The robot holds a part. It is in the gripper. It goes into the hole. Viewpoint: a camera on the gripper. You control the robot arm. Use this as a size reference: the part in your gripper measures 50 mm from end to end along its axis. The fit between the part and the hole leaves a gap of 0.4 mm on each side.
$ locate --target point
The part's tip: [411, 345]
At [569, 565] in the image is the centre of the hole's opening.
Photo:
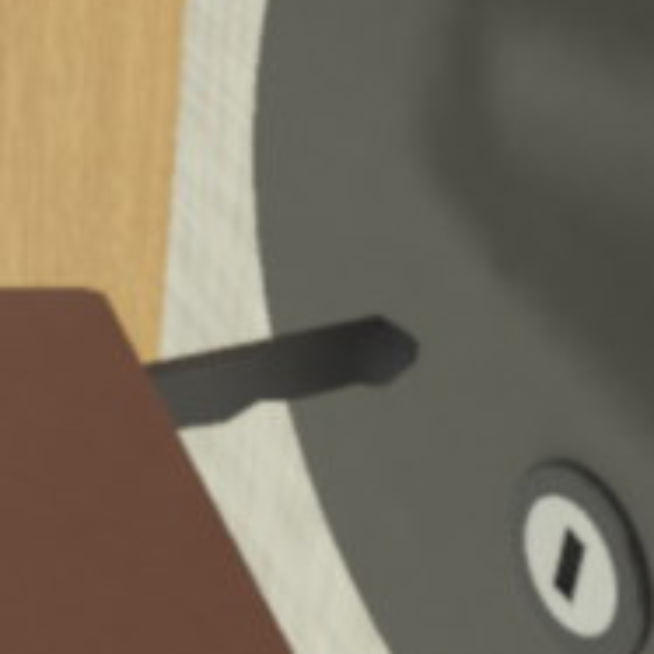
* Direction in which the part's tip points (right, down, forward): [0.95, -0.17, 0.26]
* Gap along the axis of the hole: 0.0102 m
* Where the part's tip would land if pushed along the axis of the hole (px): [507, 325]
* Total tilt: 0°
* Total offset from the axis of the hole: 0.0224 m
